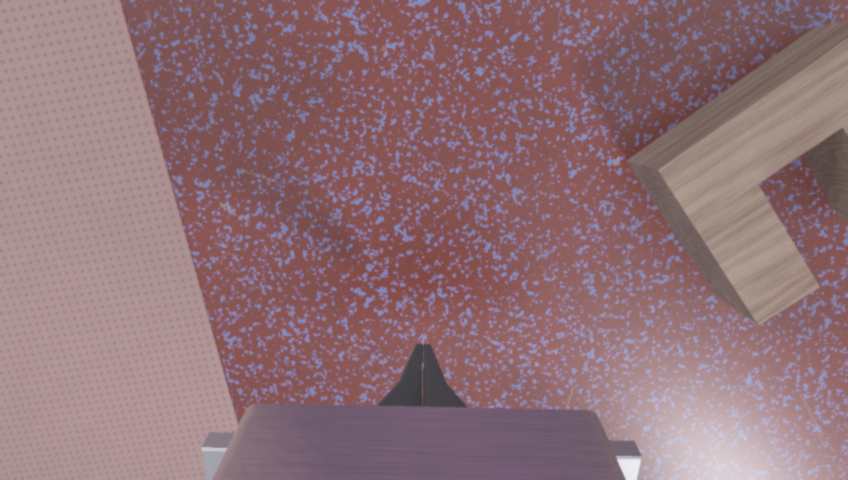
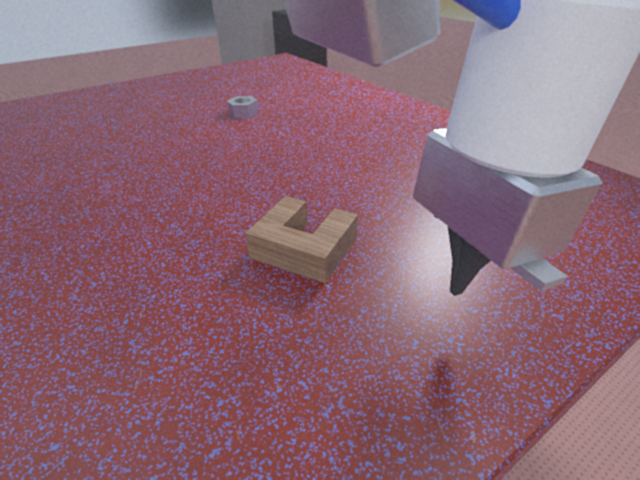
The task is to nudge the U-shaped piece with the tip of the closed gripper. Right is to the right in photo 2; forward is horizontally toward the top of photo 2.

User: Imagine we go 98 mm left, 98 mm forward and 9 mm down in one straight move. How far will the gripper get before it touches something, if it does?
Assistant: About 93 mm
